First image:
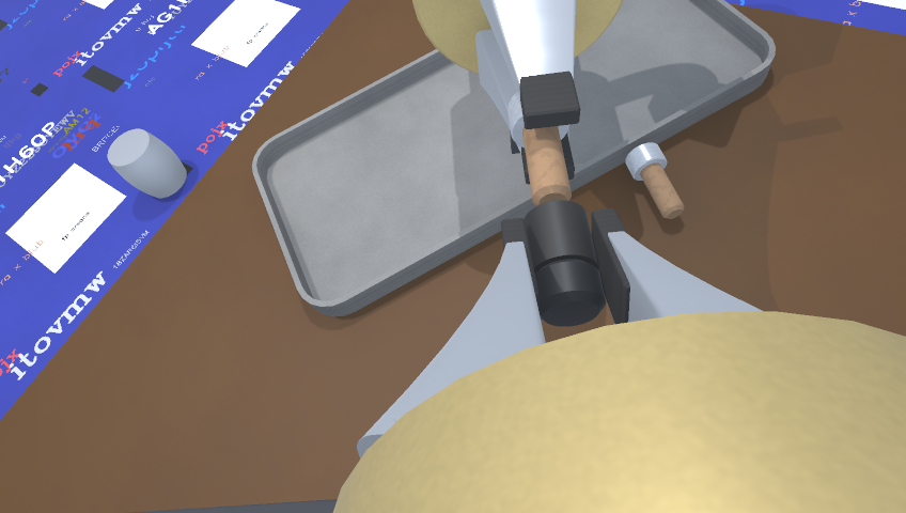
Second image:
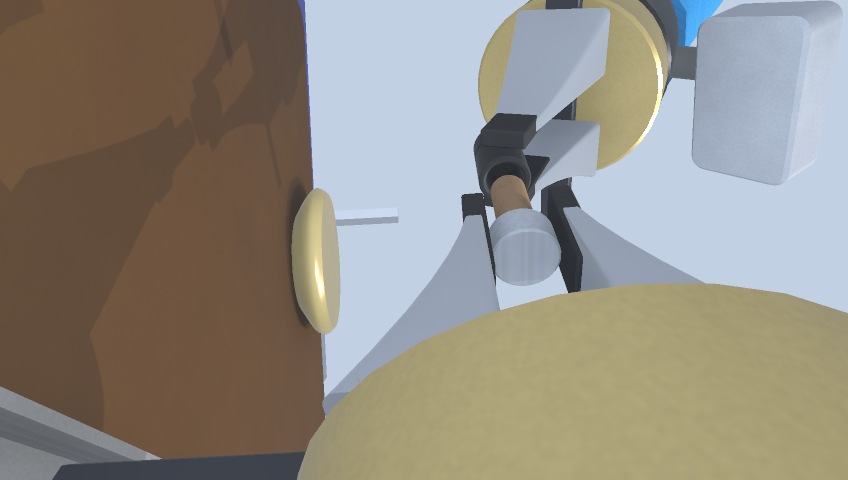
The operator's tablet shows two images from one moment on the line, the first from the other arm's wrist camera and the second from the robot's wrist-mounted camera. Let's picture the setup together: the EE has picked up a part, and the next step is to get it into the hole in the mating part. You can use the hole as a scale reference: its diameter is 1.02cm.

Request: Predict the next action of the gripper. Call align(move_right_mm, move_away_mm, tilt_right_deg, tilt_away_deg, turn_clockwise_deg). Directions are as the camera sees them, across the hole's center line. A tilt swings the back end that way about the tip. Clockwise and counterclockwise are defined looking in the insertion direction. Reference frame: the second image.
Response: align(0.0, 0.3, 0, 0, 0)
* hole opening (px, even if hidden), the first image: [554, 219]
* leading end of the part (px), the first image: [552, 201]
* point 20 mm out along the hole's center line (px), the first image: [543, 153]
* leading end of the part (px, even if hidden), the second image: [507, 188]
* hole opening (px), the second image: [505, 180]
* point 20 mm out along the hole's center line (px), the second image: [515, 218]
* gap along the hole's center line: 0.005 m
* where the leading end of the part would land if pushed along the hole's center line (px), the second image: [505, 179]
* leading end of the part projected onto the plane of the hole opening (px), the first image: [555, 218]
